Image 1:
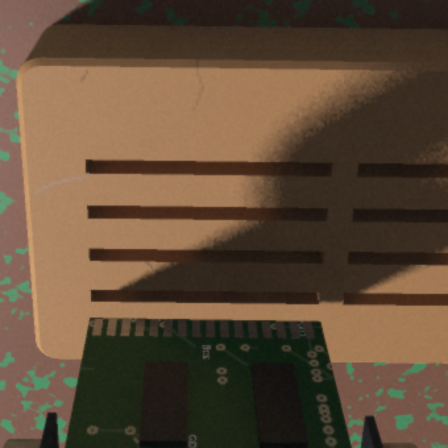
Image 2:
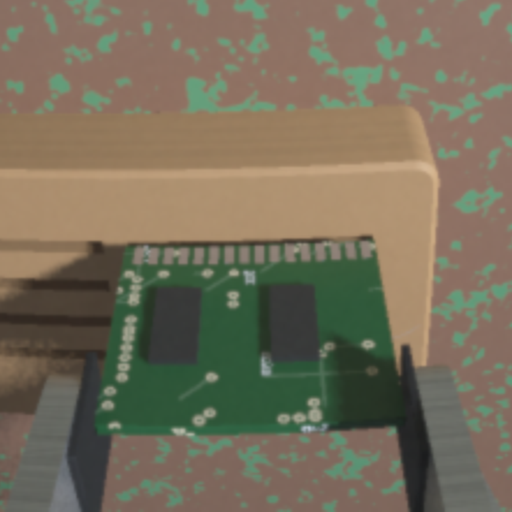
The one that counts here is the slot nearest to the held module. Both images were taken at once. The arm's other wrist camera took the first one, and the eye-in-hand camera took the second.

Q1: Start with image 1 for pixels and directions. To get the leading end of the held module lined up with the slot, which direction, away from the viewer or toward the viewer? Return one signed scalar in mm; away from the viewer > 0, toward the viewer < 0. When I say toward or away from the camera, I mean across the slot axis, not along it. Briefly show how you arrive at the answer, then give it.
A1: Image 1: leading end at (205,323), slot at (205,297)
Image 2: leading end at (249,249), slot at (250,246)
Let g be the gap along the axis, d the offset away from image 1's camera, and s the offset to the right in image 1
s ≈ -0.2 mm
In image 1 it looks 3.6 mm out along the axis: 0.6 g + 0.8 d = 3.6
In image 2 it looks 0.4 mm out along the axis: 0.62 g - 0.78 d + 0.08 s = 0.4
Solving: g = 3.3 mm, d = 2.1 mm
Answer: -2.1
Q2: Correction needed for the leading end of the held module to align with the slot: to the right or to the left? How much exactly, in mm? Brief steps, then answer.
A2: Leading end at (205,323), slot at (205,297)
Gap along the axis ≈ 3.3 mm
Pushed straight in, it lands at (204,308)
Its miss has a component of 1.1 px to the left
Scale that way ≈ 6.72 px/mm
Offset = 1.1 / 6.72 = 0.2 mm
Answer: Right, 0.2 mm
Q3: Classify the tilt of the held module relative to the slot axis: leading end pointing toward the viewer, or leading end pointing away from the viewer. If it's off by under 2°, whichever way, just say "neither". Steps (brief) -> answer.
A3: If it were straight, the held module would be seen about 39° from end-on
It's seen about 39° from end-on
Its rear end leans 39 - 39 = 0°
Answer: neither
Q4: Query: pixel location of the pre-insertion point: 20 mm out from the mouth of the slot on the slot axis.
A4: (208,398)
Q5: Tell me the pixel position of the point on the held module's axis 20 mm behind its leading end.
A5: (207,432)
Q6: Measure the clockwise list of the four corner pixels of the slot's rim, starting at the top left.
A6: (90,289), (320,292), (318,304), (91,301)
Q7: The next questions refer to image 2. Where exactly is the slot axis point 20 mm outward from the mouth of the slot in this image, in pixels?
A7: (249,344)
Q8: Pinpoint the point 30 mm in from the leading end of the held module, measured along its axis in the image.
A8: (249,411)
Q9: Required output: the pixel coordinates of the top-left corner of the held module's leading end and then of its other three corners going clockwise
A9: (125,246), (374,238), (374,248), (126,255)
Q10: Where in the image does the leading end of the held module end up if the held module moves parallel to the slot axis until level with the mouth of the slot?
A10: (250,234)
